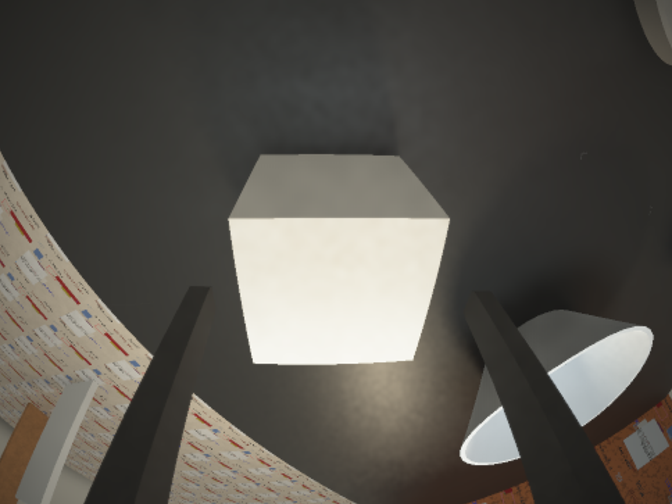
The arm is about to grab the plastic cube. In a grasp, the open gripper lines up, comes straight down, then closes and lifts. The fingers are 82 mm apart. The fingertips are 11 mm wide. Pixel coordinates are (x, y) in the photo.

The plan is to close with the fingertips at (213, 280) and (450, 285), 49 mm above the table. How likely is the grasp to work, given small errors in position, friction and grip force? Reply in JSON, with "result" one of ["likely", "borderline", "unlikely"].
{"result": "likely"}
